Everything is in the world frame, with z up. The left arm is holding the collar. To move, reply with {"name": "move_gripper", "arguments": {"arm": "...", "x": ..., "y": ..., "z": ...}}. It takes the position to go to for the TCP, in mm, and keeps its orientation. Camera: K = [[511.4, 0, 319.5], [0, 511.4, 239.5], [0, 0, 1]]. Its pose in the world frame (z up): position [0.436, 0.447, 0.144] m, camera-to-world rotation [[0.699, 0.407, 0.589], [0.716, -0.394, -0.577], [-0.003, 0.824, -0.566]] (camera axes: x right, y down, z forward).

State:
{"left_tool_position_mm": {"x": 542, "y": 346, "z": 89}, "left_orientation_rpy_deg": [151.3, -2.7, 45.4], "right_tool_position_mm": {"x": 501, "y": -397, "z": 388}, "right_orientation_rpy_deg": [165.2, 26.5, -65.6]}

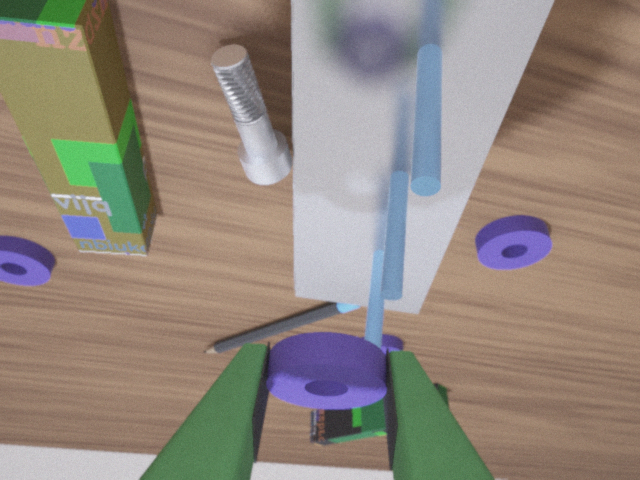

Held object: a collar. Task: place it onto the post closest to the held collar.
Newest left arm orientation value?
[151.3, -2.7, 45.4]
